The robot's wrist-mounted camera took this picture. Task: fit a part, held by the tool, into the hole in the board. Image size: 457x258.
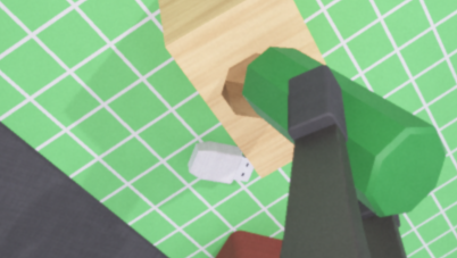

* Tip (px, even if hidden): [273, 79]
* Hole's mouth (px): [259, 87]
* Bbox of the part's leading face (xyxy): [244, 48, 301, 109]
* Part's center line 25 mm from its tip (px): [312, 106]
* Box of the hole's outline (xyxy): [222, 53, 294, 118]
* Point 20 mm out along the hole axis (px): [271, 116]
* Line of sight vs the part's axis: 36 degrees
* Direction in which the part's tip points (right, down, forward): [-0.51, -0.36, 0.78]
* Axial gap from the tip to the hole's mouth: 5.5 mm
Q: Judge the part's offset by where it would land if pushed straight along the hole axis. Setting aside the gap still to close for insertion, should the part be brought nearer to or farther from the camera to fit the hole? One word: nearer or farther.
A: farther
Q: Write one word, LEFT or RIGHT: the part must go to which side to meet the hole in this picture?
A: LEFT
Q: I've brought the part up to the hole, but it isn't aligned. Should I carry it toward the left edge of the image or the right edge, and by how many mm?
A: The left edge, 5.9 mm
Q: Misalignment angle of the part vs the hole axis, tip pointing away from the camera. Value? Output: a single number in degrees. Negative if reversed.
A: 0
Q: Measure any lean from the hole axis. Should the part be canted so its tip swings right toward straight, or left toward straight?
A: Right
